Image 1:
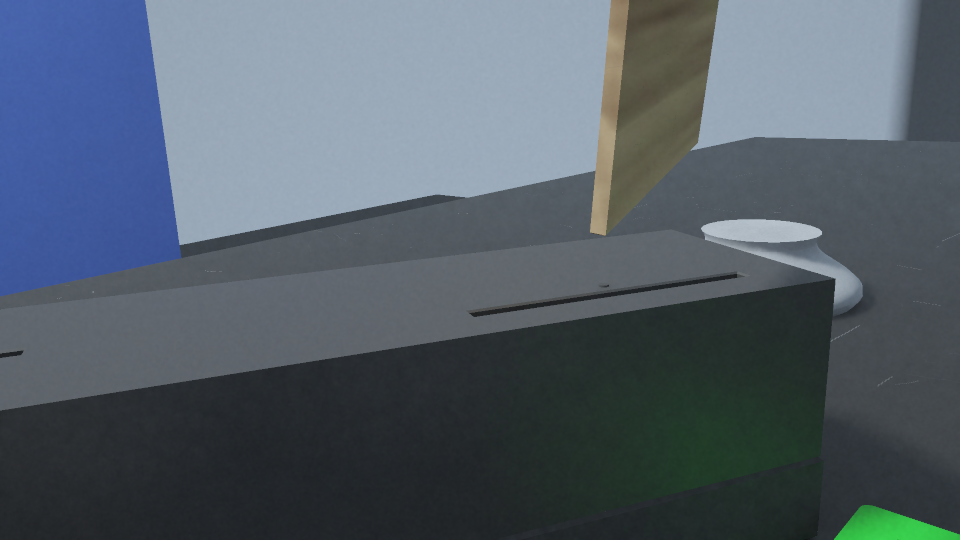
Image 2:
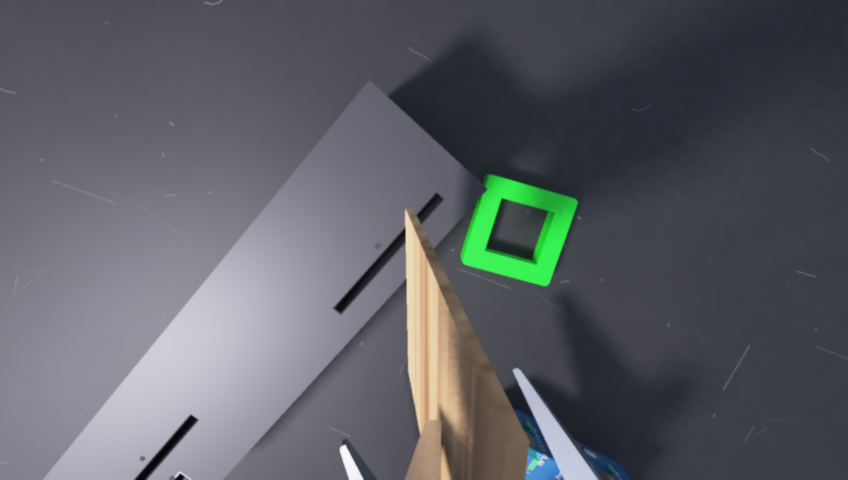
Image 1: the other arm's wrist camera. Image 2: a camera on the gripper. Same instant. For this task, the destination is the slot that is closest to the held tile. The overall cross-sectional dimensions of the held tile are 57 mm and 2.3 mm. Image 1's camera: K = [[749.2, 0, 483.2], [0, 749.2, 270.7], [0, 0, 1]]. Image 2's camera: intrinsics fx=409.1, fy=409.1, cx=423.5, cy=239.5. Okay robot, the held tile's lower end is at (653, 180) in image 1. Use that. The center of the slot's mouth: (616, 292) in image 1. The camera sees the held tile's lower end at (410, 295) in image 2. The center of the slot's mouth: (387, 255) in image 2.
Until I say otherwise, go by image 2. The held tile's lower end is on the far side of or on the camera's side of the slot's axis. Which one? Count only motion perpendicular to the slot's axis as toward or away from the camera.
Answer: Far side
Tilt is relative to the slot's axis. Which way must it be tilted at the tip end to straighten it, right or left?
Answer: right
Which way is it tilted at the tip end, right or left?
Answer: left
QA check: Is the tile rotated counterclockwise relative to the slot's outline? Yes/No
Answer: Yes
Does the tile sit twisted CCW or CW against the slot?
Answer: It sits twisted 42° CCW.
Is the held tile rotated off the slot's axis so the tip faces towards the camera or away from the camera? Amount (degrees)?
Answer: Towards, 6°
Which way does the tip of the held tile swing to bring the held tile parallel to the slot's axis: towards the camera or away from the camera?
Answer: Away
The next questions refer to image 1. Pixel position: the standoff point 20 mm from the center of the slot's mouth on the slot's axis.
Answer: (617, 187)
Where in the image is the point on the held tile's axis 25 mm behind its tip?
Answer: (673, 24)
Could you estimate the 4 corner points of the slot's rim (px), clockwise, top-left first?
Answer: (468, 311), (737, 271), (748, 275), (475, 316)
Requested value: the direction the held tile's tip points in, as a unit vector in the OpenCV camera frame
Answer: [-0.02, 0.91, 0.42]
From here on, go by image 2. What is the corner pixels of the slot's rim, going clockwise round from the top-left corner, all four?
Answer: (437, 192), (443, 198), (340, 313), (334, 308)
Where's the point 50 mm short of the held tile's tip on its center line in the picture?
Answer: (440, 406)
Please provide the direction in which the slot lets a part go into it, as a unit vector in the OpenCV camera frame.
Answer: [-0.02, -0.21, 0.98]
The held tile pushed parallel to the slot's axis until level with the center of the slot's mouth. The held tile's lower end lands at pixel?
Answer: (411, 274)
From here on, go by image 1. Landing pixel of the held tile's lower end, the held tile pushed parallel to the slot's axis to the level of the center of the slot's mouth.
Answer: (650, 308)
